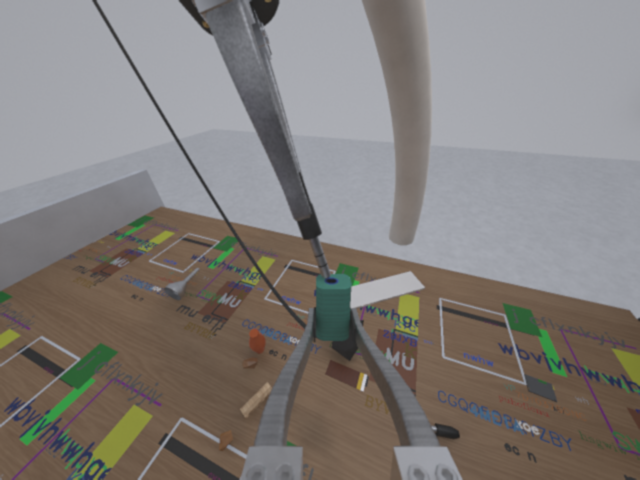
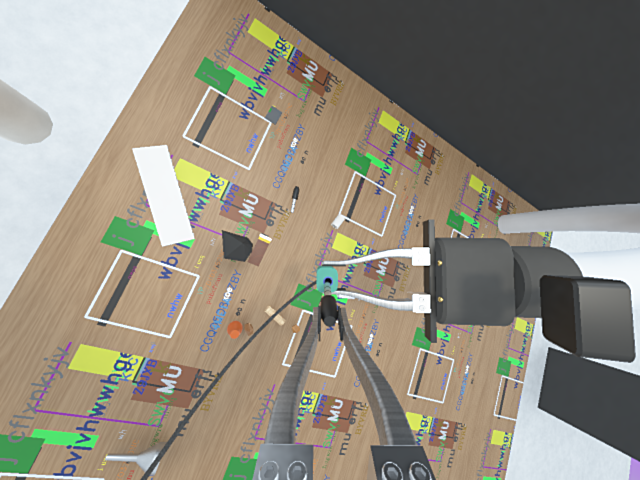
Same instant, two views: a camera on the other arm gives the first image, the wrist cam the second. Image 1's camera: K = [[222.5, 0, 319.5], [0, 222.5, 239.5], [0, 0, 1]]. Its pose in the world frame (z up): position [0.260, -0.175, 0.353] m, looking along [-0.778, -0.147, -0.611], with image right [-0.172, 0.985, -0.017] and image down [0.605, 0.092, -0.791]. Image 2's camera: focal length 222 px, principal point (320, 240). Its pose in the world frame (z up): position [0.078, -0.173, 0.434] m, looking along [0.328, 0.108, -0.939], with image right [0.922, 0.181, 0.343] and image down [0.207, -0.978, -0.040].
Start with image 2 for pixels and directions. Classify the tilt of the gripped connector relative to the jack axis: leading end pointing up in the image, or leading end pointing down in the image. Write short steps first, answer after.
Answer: Leading end at (327, 285)
50 mm back along its center line: (329, 316)
If it were straight, that would be at (331, 295)
The difference has a component of 22.5 px down in the image
At about 1.46 px/mm, that's 22.5 / 1.46 = 15.4 mm
Its back end leans asin(15.4 / 50) = 18° that way, so its leading end points up in the image
=> Up

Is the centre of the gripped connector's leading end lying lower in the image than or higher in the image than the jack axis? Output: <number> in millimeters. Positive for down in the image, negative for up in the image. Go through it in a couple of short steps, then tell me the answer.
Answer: Leading end at (327, 285), jack at (328, 281)
Gap along the axis ≈ 2.4 mm
Pushed straight in, it lands at (326, 284)
Its miss has a component of 3.3 px down in the image
Scale that way ≈ 1.09 px/mm
Offset = 3.3 / 1.09 = 3.0 mm
=> 3.0

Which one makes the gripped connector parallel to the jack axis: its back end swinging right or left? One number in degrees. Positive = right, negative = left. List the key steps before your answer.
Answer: Leading end at (327, 285)
50 mm back along its center line: (329, 316)
If it were straight, that would be at (331, 295)
The difference has a component of 1.4 px left
At about 1.44 px/mm, that's 1.4 / 1.44 = 1.0 mm
Its back end leans asin(1.0 / 50) = 1° that way, so its leading end points right
=> 1
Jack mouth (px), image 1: (331, 280)
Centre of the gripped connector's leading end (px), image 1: (326, 276)
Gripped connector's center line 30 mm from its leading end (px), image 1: (312, 235)
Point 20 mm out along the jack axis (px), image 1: (332, 253)
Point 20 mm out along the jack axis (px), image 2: (329, 284)
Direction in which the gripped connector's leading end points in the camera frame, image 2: [0.00, -0.25, 0.97]
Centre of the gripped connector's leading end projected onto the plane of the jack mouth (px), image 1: (326, 280)
